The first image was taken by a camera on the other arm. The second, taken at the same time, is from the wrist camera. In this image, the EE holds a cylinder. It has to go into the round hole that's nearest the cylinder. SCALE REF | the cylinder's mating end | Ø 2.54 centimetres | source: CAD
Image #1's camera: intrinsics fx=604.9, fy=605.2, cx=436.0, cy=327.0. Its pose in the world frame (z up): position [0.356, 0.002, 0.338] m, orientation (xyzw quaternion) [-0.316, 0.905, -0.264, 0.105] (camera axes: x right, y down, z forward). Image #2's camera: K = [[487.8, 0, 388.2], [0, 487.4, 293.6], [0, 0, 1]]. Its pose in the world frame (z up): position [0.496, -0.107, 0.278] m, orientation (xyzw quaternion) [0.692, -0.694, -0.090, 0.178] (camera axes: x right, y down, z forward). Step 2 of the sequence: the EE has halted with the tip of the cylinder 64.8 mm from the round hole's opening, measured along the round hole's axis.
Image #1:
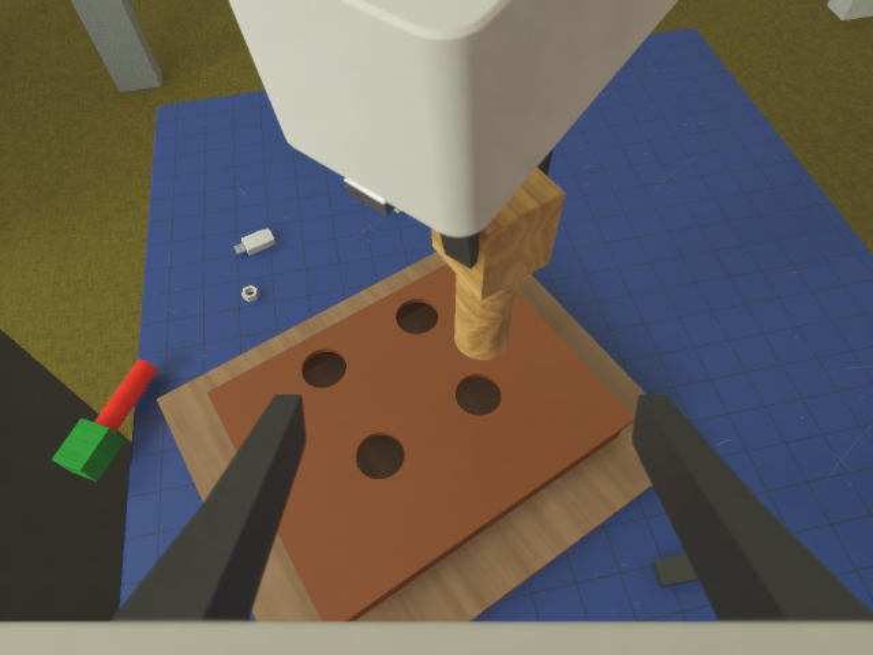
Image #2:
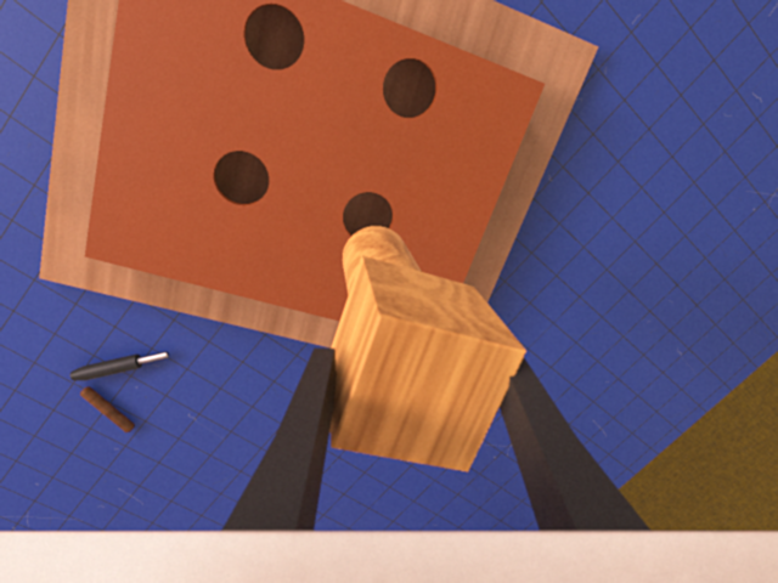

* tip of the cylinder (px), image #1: x=481, y=336
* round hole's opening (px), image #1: x=478, y=394
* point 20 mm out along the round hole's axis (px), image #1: x=479, y=377
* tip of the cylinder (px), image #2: x=375, y=258
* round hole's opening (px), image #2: x=368, y=217
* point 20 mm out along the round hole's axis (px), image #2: x=371, y=227
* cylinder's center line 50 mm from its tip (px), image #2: x=394, y=311
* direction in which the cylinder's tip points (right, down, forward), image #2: [-0.14, -0.38, 0.92]
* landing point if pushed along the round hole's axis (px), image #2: x=362, y=219
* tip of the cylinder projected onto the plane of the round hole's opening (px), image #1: x=477, y=398

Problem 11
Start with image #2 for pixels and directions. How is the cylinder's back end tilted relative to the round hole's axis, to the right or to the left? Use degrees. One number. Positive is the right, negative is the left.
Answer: 1.0

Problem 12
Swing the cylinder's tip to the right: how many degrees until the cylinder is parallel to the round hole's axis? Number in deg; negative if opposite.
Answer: 1.0
